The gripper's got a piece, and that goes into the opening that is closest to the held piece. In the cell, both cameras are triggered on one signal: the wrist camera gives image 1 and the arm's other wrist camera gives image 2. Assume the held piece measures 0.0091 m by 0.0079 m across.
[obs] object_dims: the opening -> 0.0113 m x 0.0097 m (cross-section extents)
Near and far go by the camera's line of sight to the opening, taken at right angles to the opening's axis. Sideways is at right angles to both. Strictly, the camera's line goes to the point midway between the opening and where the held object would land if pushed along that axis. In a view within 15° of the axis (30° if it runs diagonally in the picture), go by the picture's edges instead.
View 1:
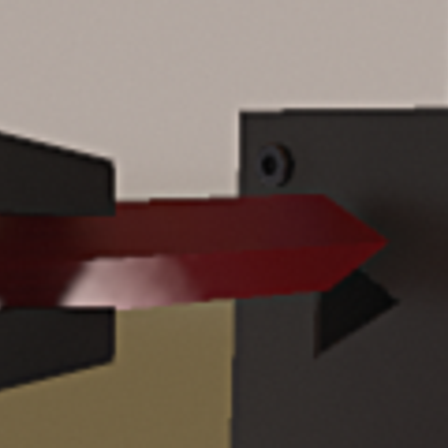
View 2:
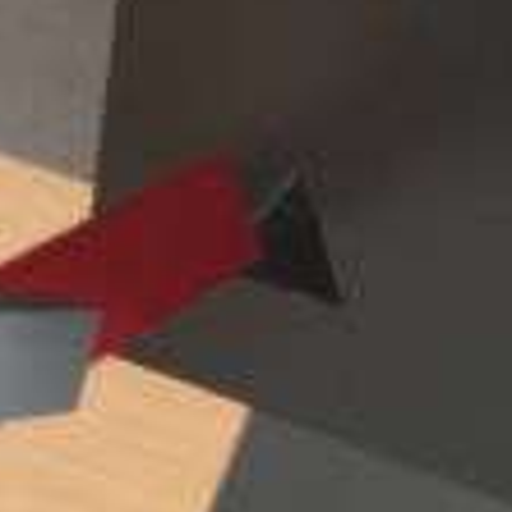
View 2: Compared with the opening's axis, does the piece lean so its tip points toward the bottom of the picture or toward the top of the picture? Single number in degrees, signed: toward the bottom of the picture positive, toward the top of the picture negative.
-2.0
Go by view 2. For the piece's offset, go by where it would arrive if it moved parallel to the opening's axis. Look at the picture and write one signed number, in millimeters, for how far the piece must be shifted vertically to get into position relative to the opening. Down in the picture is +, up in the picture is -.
+5.2 mm
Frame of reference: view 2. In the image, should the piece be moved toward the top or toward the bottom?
Bottom
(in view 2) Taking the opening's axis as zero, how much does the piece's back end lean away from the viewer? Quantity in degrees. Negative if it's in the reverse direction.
-2.1
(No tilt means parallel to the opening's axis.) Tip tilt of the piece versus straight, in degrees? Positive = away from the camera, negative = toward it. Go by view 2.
+2.1°
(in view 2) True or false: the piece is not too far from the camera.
False
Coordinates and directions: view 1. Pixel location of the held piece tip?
[346, 241]
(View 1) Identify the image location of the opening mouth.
[343, 297]
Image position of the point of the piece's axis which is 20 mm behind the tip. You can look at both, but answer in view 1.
[188, 251]
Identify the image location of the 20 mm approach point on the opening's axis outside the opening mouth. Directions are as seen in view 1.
[189, 301]
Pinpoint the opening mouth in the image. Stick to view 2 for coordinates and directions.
[285, 249]
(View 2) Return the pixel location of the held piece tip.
[215, 211]
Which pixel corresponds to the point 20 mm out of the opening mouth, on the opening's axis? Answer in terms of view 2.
[152, 322]
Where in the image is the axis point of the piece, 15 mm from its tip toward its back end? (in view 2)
[121, 265]
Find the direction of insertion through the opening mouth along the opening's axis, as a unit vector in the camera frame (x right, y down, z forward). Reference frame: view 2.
[0.41, -0.29, 0.86]
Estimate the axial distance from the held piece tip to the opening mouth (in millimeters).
2.4
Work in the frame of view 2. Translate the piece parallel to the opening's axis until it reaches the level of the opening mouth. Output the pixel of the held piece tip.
[230, 204]
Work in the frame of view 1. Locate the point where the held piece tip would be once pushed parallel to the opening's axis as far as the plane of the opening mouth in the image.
[362, 242]
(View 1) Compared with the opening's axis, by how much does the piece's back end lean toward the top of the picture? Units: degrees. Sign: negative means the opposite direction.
-2.9
